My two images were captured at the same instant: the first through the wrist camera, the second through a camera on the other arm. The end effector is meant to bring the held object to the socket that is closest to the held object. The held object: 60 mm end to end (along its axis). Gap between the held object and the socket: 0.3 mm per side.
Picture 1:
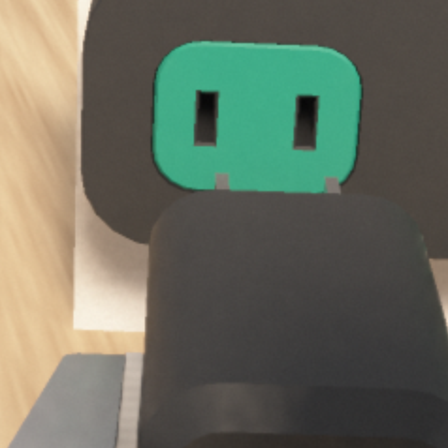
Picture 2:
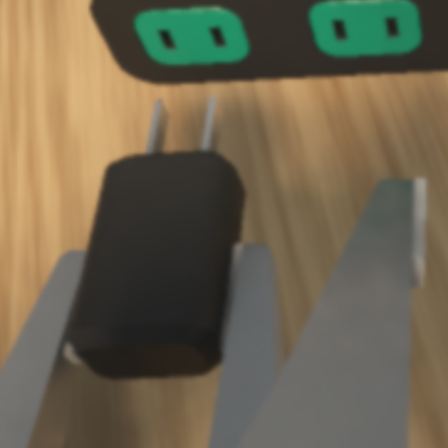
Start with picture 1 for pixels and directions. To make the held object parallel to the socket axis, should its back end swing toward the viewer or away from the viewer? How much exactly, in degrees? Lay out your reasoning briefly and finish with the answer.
Tip at (275, 197)
50 mm back along its center line: (301, 447)
If it were straight, that would be at (291, 446)
The difference has a component of 1.4 px away from the viewer
At about 9.43 px/mm, that's 1.4 / 9.43 = 0.1 mm
Its back end leans asin(0.1 / 50) = 0° that way
Answer: 0°

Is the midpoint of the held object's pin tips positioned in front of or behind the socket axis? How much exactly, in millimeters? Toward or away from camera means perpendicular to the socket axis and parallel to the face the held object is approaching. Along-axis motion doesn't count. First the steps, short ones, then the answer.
Picture 1: tip at (275, 197), socket at (256, 120)
Picture 2: tip at (189, 104), socket at (192, 38)
Let g be the gap along the axis, d the offset away from picture 1's camera, and s the offset to the right in picture 1
s ≈ 1.8 mm
In picture 1 it looks 9.1 mm out along the axis: 0.4 g + 0.92 d - 0.01 s = 9.1
In picture 2 it looks 15.3 mm out along the axis: 0.79 g + 0.54 d - 0.28 s = 15.3
Solving: g = 18.8 mm, d = 1.7 mm
Answer: 1.7 mm behind

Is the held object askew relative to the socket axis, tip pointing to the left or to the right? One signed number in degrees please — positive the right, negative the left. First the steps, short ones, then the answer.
Tip at (275, 197)
50 mm back along its center line: (301, 447)
If it were straight, that would be at (291, 446)
The difference has a component of 10.3 px to the right
At about 11.2 px/mm, that's 10.3 / 11.2 = 0.9 mm
Its back end leans asin(0.9 / 50) = 1° that way, so its tip points to the left
Answer: -1
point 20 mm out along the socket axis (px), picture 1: (259, 189)
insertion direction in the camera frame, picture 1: [0.02, -0.36, 0.93]
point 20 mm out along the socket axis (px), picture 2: (178, 105)
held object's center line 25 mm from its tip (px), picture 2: (173, 200)
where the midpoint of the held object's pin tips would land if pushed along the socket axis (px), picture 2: (201, 41)
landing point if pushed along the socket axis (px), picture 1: (270, 132)

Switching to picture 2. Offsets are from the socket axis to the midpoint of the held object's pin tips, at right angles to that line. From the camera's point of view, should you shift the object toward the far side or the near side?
The near side

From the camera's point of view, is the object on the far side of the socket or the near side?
The far side
